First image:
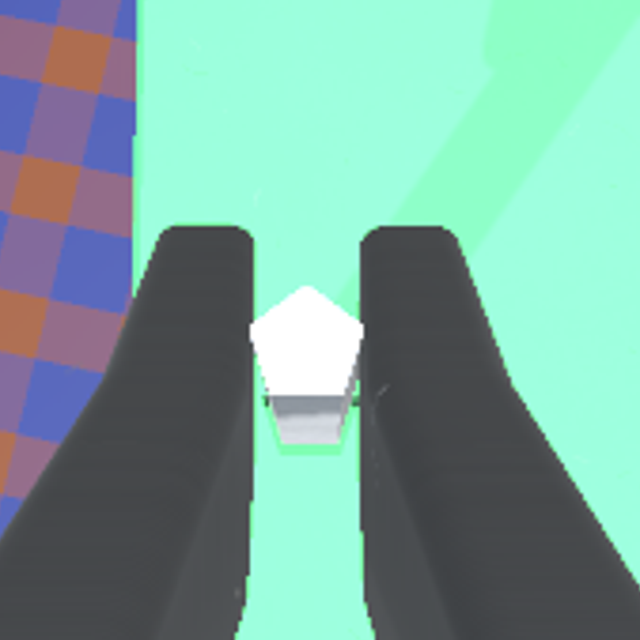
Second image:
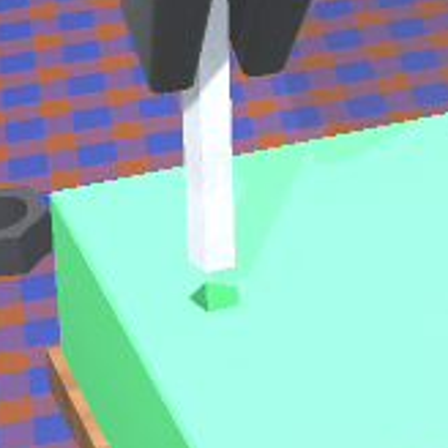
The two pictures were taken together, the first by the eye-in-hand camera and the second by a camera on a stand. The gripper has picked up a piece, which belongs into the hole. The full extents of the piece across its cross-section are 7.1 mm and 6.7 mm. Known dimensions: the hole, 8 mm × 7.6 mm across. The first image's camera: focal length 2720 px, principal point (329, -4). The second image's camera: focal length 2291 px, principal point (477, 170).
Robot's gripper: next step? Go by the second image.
It's lined up and straight, so guide it straight in.
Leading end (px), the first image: (310, 405)
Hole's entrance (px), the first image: (310, 413)
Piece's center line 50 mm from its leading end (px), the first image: (306, 346)
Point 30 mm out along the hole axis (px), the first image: (309, 384)
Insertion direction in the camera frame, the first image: [-0.01, 0.22, 0.98]
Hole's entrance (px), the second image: (215, 296)
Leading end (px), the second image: (213, 258)
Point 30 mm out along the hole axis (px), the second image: (210, 122)
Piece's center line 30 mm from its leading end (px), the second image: (207, 80)
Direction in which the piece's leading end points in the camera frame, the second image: [-0.03, 0.85, 0.53]
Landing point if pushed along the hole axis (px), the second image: (215, 295)
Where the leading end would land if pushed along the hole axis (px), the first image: (310, 411)
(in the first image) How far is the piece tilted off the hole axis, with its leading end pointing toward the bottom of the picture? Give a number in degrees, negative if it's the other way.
0
